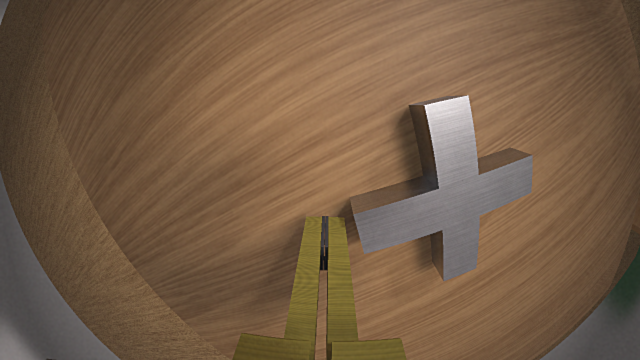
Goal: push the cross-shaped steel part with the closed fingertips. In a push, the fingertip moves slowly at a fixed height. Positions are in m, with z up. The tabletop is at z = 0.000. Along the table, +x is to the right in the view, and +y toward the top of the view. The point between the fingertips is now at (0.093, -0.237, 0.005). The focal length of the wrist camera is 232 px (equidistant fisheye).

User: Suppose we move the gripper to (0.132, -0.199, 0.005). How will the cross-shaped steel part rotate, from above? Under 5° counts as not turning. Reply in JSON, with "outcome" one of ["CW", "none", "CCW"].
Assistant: {"outcome": "CW"}

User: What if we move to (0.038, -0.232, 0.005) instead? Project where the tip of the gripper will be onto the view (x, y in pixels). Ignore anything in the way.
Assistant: (238, 217)

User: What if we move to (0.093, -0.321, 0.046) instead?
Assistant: (322, 357)
